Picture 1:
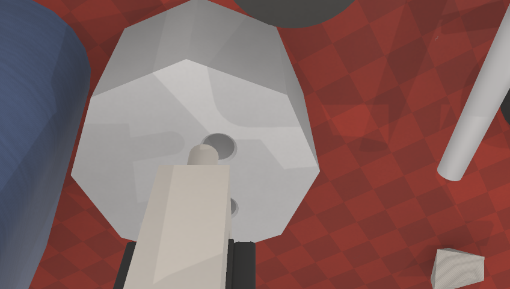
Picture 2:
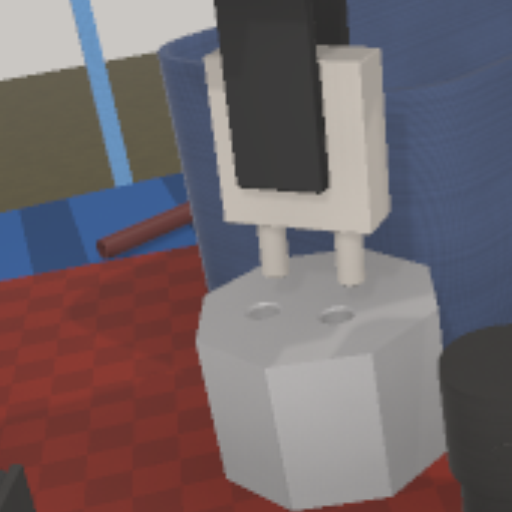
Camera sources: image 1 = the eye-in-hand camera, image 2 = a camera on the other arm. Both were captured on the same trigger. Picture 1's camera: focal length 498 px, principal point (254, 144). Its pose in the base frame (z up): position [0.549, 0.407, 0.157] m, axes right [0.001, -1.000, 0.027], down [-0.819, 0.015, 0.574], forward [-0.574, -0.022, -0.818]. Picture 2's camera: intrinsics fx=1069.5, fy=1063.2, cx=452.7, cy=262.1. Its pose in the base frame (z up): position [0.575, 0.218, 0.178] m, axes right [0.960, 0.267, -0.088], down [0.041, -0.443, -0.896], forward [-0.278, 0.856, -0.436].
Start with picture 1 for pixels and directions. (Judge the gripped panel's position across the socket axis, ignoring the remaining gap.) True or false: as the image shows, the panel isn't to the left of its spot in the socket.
False
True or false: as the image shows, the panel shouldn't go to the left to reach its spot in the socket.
True
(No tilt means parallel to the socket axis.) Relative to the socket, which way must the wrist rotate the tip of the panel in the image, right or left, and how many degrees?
Left, 2 degrees
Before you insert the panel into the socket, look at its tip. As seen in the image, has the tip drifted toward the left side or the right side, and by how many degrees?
The right side, 2 degrees
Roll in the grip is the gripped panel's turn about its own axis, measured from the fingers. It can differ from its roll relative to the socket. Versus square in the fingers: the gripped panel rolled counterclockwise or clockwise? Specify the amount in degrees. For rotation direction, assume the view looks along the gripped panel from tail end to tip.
0 deg
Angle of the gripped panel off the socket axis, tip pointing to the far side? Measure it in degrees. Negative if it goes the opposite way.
+3
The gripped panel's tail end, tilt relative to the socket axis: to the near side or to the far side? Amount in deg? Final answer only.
3 deg to the near side
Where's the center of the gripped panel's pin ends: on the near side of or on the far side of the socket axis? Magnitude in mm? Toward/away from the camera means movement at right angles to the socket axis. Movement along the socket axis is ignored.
3 mm to the near side
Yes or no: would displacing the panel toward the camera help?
No
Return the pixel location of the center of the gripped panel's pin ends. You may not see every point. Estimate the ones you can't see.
(206, 189)
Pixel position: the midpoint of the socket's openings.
(220, 179)
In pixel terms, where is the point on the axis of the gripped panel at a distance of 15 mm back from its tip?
(200, 236)
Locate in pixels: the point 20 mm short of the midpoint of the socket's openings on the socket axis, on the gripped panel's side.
(217, 241)
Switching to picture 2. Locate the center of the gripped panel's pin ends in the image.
(313, 277)
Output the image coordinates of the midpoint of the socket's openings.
(299, 312)
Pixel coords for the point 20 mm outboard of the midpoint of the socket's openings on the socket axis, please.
(286, 234)
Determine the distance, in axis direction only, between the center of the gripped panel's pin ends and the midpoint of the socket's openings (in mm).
8
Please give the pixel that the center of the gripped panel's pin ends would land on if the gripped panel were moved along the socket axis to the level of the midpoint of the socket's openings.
(318, 308)
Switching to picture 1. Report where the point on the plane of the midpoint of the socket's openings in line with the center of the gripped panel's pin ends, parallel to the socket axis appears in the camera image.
(208, 167)
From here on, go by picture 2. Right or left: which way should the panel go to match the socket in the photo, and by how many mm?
Left, 5 mm
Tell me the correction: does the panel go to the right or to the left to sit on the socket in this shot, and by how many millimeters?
To the left, 5 millimeters
